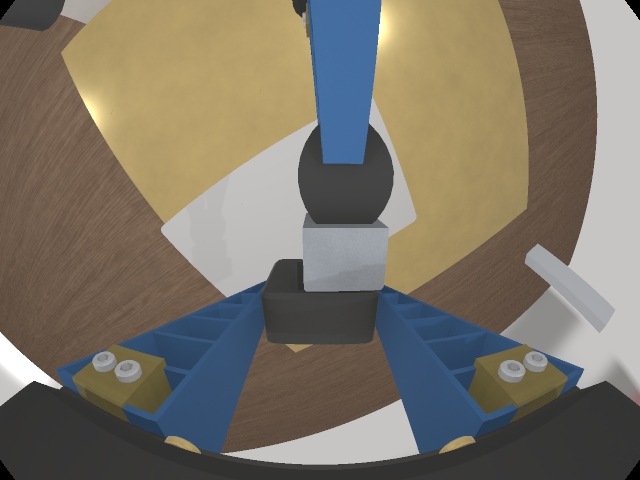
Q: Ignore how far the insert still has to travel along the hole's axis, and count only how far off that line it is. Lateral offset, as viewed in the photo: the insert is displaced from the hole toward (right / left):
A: Right

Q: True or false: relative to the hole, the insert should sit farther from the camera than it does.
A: True

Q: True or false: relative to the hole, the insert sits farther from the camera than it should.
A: False

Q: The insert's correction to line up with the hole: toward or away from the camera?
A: Away
